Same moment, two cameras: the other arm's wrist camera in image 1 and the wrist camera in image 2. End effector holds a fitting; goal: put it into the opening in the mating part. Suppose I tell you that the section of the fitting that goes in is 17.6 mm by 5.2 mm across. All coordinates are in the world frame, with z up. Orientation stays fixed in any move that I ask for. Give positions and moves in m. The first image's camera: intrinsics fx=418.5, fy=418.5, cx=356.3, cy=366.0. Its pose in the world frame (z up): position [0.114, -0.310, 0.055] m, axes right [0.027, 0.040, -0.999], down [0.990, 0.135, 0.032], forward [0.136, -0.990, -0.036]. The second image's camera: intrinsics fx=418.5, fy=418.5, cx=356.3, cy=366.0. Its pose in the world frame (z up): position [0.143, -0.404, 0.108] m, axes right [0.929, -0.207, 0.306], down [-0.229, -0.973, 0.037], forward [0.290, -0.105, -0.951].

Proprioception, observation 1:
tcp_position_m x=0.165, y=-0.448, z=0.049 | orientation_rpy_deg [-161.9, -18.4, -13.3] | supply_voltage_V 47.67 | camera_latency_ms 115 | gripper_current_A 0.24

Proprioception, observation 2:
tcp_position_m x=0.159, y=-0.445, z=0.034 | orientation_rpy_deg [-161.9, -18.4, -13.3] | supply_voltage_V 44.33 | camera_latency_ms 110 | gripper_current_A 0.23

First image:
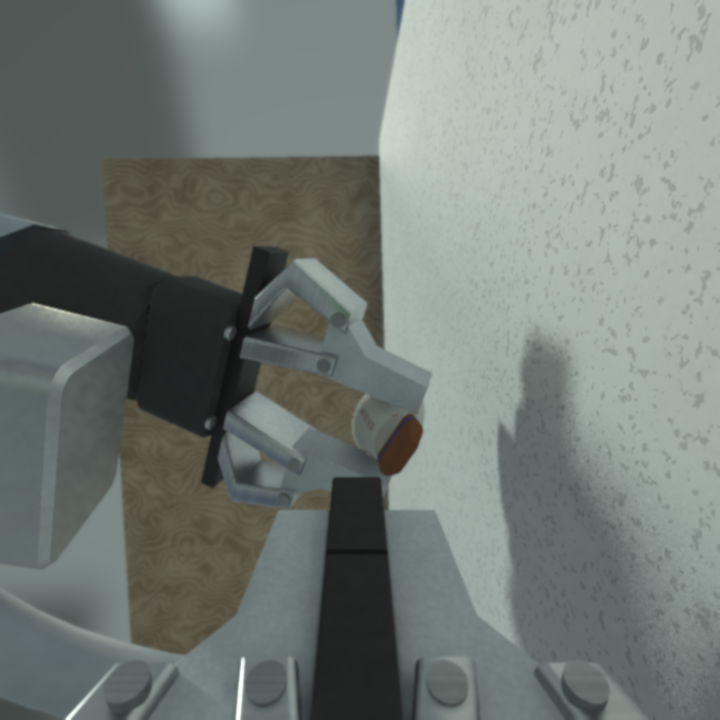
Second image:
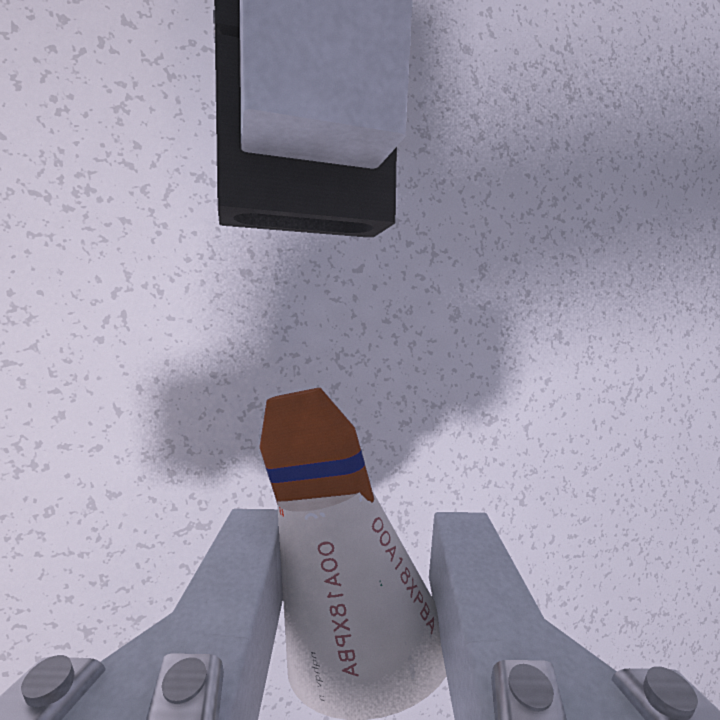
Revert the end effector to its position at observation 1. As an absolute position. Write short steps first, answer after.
Now at x=0.159, y=-0.445, z=0.034
Move by x=0.006, y=-0.003, z=0.015
x: 0.159 + 0.006 = 0.165
y: -0.445 - 0.003 = -0.448
z: 0.034 + 0.015 = 0.049
Final answer: x=0.165, y=-0.448, z=0.049
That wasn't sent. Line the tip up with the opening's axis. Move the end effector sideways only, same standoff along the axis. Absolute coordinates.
x=0.159, y=-0.445, z=0.046
